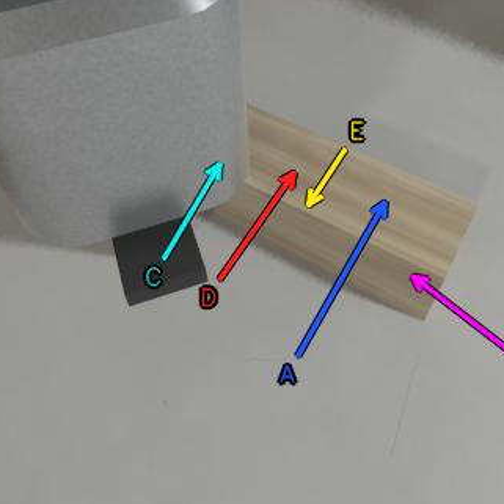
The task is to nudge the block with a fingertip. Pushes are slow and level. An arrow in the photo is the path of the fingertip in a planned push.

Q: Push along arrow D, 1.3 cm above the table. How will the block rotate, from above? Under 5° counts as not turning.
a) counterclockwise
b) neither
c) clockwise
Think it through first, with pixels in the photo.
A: The push goes from [220, 278] to [293, 173].
In the photo, it goes mostly up.
The center of mass is at [326, 205]. Projected to the push's height, it's at [325, 210].
The push's line passes left of the center of mass.
Pushing up, left of the center of mass, turns it clockwise.
Answer: c
